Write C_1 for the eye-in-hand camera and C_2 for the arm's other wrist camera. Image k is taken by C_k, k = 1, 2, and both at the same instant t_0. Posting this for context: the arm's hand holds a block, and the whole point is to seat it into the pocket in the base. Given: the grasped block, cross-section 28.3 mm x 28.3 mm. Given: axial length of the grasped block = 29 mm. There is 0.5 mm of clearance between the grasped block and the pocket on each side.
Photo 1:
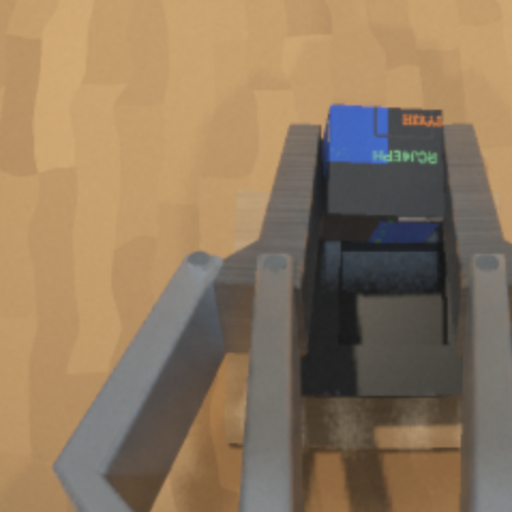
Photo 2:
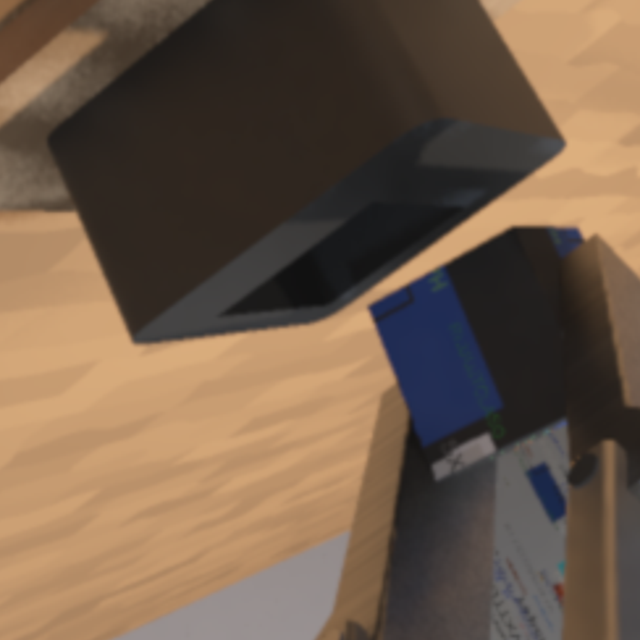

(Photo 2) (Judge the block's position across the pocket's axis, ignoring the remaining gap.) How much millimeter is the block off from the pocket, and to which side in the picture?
17 mm to the right
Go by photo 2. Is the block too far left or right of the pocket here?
right
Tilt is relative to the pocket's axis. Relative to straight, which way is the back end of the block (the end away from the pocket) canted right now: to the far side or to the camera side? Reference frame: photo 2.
Far side
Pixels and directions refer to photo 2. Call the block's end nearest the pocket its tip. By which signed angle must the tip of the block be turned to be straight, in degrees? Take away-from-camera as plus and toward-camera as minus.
+2.5°
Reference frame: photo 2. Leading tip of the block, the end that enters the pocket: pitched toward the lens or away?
Toward the lens
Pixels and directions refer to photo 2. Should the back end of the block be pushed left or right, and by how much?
Right, 5.6°
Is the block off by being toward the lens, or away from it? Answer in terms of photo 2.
Away from the lens, 22 mm.
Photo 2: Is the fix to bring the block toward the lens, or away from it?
Toward the lens, 22 mm.
